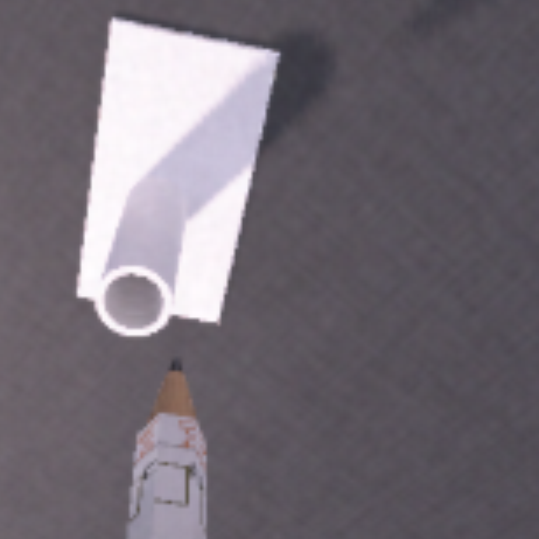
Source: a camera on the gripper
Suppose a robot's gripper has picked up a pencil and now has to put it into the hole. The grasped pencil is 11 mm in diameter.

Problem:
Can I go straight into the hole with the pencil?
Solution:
Not yet. Tilt the pencil's back end 3.0° to the left, pivoting on its leading end. Move the pencil 9.4 mm to the left and 1.7 mm toward the viewer. Then slide it straight in.

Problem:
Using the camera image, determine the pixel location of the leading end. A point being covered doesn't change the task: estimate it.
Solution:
(176, 360)

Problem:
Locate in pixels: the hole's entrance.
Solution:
(133, 302)

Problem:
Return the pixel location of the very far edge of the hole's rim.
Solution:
(129, 328)

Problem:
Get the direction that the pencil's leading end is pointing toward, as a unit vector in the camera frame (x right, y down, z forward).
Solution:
[0.03, -0.62, 0.79]

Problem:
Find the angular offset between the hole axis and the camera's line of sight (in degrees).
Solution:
27.5

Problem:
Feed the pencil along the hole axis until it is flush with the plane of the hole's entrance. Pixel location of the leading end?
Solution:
(182, 320)

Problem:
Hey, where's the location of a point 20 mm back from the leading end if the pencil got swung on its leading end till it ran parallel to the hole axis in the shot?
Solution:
(166, 424)
